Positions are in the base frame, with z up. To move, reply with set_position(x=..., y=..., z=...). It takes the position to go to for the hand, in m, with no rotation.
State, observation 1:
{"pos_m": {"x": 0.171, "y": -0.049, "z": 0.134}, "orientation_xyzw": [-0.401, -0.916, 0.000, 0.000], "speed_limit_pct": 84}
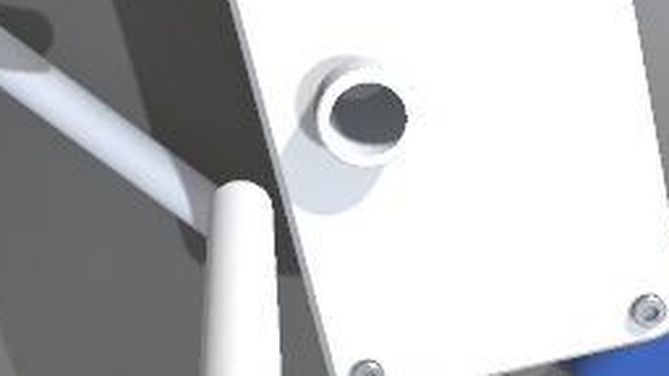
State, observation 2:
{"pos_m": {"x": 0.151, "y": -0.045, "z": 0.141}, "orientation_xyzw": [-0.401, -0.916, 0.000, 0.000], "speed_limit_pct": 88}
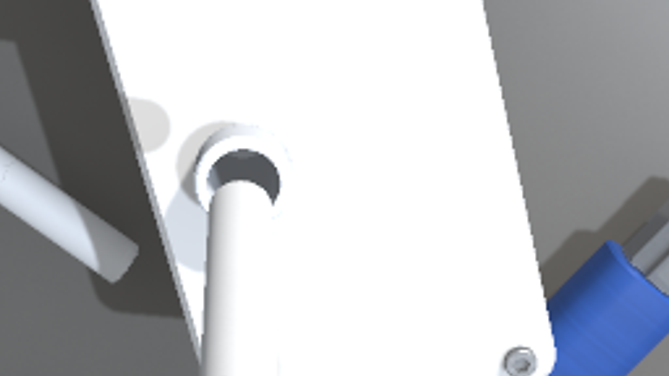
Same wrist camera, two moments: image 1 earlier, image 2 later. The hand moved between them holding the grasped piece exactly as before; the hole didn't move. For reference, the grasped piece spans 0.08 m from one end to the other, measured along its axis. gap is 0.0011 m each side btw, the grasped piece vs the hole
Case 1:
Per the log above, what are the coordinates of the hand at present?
{"x": 0.151, "y": -0.045, "z": 0.141}
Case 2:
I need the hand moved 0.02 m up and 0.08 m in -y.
set_position(x=0.151, y=-0.125, z=0.161)
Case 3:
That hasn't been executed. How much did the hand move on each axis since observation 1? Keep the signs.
{"x": -0.020, "y": 0.004, "z": 0.007}
